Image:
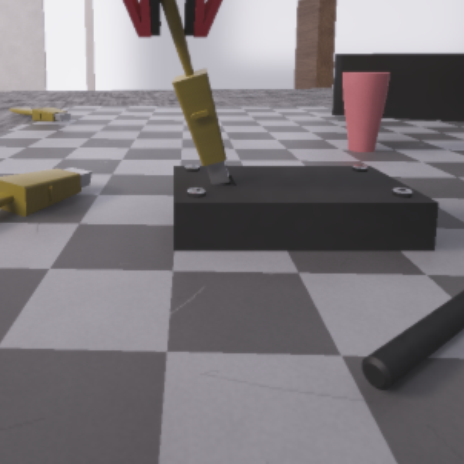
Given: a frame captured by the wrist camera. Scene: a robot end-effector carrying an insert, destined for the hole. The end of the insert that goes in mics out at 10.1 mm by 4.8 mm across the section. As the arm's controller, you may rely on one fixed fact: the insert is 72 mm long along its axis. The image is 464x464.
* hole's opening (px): (223, 180)
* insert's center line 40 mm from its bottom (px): (177, 31)
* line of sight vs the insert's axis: 72°
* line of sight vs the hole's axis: 75°
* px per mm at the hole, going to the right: 3.7
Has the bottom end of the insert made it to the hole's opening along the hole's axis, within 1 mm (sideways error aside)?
yes
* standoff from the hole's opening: 1.0 mm
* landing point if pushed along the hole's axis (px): (220, 182)
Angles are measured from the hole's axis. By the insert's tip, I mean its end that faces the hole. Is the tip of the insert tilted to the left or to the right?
The tip is tilted to the right.
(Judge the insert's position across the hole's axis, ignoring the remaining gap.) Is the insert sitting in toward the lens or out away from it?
in
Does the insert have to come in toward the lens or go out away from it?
out
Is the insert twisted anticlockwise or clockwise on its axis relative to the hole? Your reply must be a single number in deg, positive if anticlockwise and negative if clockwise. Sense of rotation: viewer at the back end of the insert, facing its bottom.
-4
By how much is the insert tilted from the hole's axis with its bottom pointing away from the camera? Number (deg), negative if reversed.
+4
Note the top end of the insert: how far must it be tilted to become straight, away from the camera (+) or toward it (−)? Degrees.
4°
